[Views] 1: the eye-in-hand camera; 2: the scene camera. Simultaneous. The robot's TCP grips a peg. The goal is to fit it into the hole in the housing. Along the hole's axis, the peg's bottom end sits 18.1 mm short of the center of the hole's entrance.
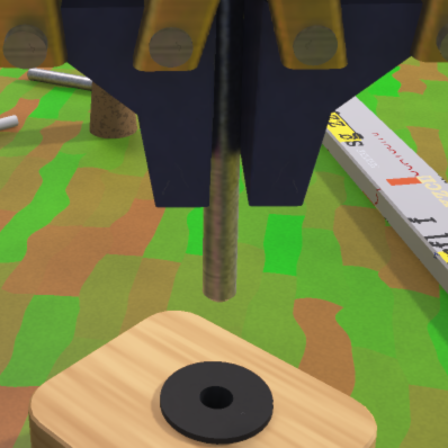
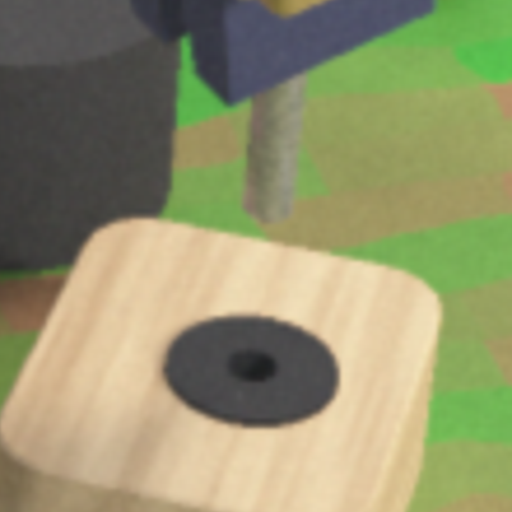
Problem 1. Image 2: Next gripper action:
It's lined up and straight, so push it straight in.
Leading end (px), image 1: (219, 295)
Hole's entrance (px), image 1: (216, 397)
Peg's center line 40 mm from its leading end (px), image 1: (224, 25)
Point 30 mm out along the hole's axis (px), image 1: (220, 222)
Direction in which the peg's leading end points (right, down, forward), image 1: [0.02, 0.93, 0.37]
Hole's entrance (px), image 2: (252, 365)
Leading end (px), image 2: (266, 214)
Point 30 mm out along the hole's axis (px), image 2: (276, 109)
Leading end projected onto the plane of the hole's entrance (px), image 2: (252, 366)
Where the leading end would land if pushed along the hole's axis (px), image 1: (216, 397)
